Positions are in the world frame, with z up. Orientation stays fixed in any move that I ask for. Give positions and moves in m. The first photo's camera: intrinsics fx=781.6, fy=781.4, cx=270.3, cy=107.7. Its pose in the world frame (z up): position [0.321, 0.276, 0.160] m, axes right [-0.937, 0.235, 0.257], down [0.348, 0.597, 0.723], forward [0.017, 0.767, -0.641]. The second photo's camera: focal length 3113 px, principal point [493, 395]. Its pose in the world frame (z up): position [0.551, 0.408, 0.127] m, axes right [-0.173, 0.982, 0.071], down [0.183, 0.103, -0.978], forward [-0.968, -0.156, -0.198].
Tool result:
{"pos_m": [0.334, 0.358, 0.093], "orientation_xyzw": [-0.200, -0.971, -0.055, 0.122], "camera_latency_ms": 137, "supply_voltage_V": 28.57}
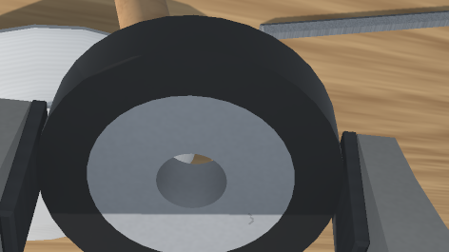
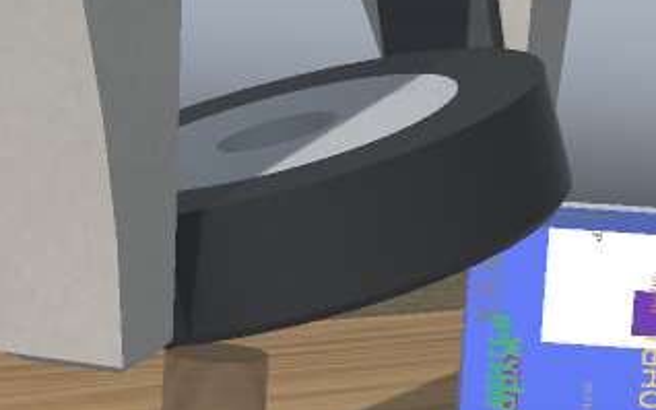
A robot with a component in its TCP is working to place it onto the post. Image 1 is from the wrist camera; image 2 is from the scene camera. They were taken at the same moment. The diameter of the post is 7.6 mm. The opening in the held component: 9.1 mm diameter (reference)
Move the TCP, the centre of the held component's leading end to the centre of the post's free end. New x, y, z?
[0.336, 0.352, 0.085]
